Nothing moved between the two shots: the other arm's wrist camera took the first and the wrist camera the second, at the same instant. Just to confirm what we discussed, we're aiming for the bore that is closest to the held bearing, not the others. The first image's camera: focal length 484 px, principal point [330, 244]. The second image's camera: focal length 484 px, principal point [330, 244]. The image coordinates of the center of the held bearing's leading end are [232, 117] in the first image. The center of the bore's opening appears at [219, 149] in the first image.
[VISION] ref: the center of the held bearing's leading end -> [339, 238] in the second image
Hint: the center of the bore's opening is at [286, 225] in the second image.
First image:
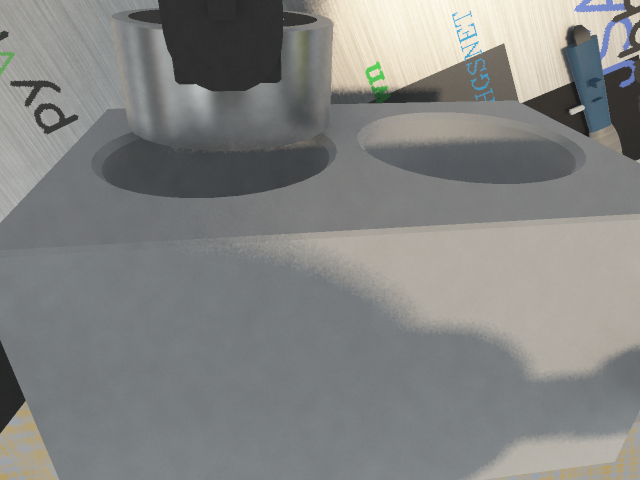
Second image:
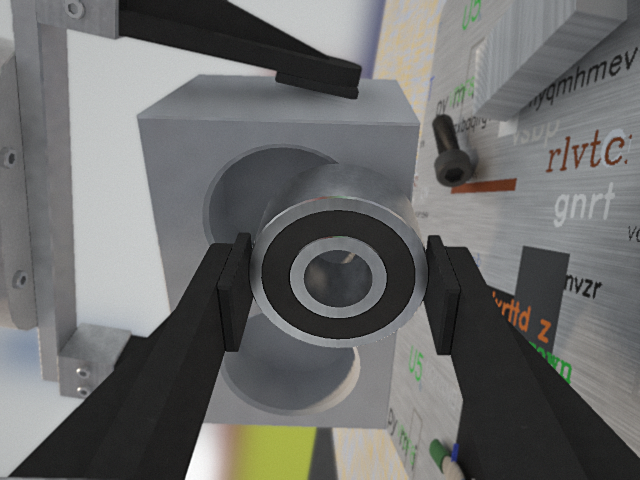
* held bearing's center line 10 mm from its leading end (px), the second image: [338, 262]

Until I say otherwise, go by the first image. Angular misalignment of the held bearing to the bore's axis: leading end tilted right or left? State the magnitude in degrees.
1 degree left

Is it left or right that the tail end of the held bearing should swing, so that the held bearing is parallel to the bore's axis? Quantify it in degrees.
1 degree left
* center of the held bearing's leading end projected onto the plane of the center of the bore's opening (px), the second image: [339, 234]
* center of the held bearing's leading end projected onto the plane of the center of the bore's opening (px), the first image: [233, 127]

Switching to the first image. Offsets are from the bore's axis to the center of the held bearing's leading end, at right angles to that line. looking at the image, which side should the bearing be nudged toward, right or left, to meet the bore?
left
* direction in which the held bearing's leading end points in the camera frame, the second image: [0.03, -0.49, 0.87]

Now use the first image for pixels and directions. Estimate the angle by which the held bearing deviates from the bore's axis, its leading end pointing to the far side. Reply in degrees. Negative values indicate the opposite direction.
1
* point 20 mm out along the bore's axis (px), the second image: [274, 274]
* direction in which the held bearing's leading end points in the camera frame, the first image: [-0.04, 0.86, 0.50]

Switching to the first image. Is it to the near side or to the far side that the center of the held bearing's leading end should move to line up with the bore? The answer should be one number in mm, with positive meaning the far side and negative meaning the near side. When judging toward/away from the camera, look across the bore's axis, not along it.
-12
